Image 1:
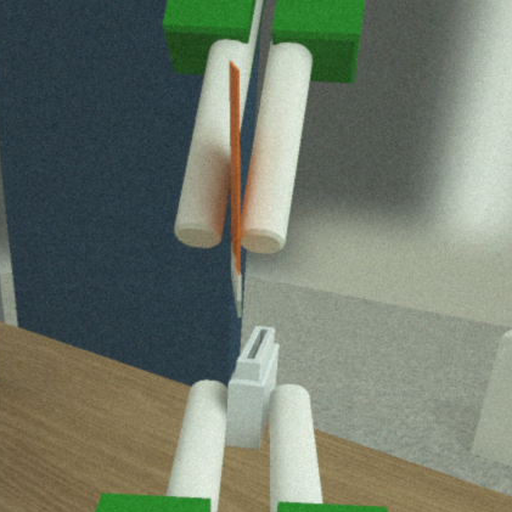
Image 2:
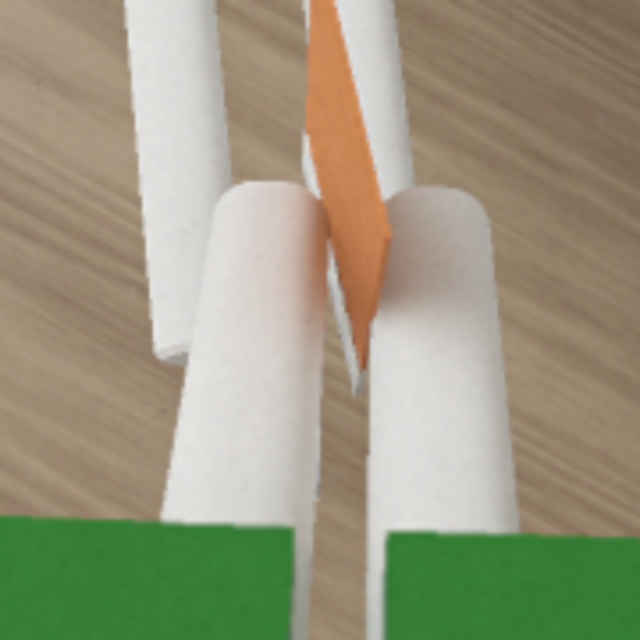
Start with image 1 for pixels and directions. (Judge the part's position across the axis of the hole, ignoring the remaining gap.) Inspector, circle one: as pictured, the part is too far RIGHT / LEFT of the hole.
Left
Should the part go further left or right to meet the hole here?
right
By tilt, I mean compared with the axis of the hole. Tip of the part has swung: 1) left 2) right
2
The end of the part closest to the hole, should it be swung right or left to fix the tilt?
It should be swung left.
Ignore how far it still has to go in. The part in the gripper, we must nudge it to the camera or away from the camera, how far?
Away from the camera, 5 mm.
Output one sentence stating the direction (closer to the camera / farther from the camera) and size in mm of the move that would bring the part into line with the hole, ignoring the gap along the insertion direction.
Move it 5 mm farther from the camera.
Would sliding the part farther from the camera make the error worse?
No
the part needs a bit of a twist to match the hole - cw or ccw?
cw
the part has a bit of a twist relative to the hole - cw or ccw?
ccw
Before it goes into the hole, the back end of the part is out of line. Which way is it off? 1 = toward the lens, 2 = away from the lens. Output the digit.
1
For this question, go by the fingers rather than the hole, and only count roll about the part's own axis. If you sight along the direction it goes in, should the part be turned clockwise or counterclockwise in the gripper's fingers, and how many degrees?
Clockwise, 14 degrees
